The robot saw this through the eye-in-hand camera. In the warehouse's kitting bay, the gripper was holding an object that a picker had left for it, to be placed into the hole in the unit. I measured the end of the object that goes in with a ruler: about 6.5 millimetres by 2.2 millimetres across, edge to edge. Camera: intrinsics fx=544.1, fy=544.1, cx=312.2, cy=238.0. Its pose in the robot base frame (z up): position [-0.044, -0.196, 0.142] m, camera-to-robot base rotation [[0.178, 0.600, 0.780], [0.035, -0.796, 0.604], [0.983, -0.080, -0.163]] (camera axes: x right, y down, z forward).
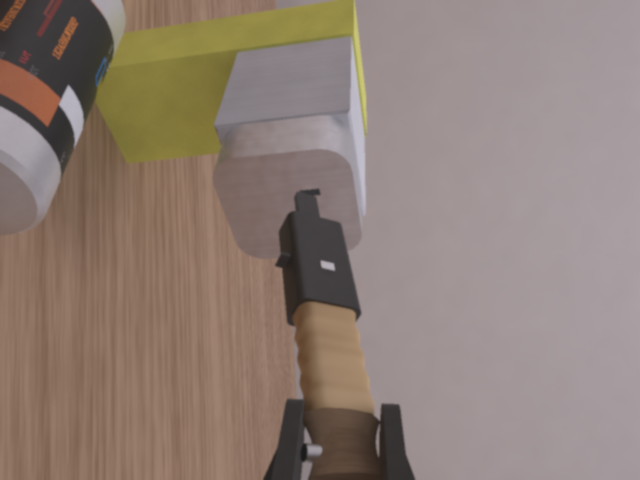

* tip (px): (305, 196)
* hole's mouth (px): (309, 192)
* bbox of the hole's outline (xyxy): [298, 188, 320, 197]
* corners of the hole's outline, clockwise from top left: (298, 190), (319, 188), (320, 195), (300, 197)
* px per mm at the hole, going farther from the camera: 2.1
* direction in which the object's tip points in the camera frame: [-0.11, -0.67, 0.73]
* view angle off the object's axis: 38.5 deg
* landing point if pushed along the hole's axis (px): (310, 148)
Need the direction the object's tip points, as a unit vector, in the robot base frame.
[0.15, 0.97, -0.17]
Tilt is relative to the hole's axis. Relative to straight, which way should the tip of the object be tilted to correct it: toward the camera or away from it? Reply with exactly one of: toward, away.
toward
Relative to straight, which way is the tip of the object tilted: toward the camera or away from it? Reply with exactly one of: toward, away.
away
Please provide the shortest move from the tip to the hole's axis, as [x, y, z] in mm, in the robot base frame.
[18.7, -2.5, -3.4]
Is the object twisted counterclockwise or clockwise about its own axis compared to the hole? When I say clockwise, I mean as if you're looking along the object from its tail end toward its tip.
clockwise
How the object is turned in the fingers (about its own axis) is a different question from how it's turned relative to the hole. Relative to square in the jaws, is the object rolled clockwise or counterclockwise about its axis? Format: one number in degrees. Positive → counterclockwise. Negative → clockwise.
-24.8
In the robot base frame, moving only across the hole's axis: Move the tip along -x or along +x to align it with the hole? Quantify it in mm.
+x, 18.7 mm
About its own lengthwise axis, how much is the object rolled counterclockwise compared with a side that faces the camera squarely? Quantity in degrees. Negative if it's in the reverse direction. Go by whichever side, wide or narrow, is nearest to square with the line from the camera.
-30.2
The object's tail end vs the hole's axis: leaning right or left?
right
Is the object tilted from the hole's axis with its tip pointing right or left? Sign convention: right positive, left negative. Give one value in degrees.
-9.3
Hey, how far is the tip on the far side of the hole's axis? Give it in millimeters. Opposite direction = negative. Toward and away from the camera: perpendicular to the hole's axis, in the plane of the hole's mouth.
-19.1
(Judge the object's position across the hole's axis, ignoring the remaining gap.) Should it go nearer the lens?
No
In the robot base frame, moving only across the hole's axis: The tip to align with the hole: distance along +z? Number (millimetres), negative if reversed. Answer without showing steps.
-3.4
